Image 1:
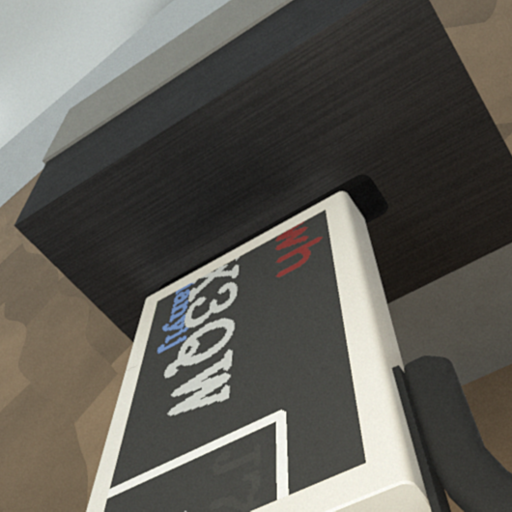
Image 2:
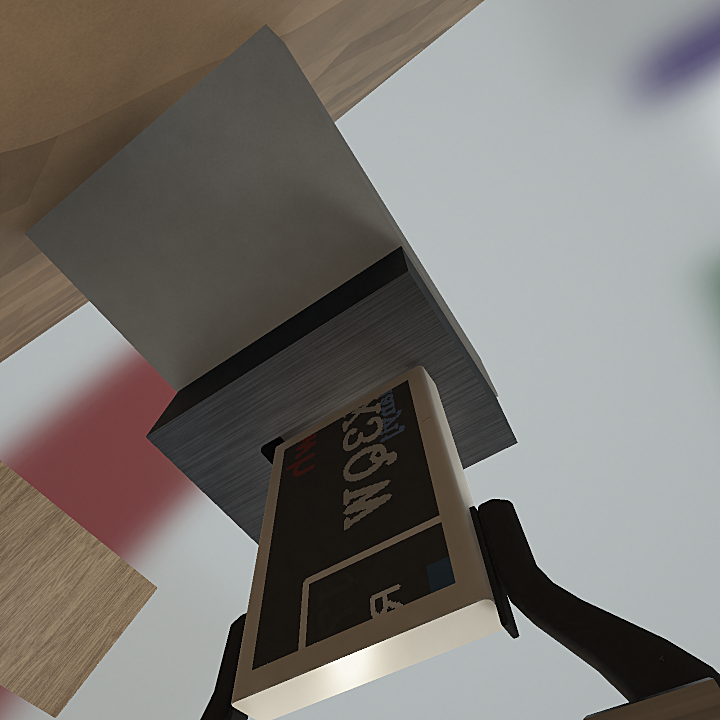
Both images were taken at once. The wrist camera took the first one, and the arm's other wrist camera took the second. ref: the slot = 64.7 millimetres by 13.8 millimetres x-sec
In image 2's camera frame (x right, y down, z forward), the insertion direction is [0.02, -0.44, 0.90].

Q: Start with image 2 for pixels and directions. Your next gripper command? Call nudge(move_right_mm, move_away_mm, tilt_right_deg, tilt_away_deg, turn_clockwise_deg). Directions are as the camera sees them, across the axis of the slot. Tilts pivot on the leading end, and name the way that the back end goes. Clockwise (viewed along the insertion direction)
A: nudge(-4.7, 3.0, -3, -4, 0)
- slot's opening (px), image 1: (269, 250)
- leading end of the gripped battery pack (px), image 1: (251, 262)
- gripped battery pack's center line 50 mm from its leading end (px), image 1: (244, 408)
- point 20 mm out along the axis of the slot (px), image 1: (274, 301)
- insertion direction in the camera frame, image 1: [-0.02, -0.48, 0.88]
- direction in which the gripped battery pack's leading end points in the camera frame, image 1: [0.04, -0.42, 0.91]
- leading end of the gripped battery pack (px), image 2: (352, 418)
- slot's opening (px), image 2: (339, 421)
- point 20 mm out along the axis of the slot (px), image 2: (336, 456)
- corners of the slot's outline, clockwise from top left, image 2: (257, 448), (406, 363), (427, 393), (280, 473)
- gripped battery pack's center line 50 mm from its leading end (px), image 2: (357, 534)
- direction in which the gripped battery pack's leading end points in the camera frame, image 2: [-0.04, -0.50, 0.86]
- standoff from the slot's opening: 2 mm
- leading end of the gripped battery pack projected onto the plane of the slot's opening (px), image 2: (353, 415)
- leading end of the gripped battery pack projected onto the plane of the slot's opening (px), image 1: (250, 258)
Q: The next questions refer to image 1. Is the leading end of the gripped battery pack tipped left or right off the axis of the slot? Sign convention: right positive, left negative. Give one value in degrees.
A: 3
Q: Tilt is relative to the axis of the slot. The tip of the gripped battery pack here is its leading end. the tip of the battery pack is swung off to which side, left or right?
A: right
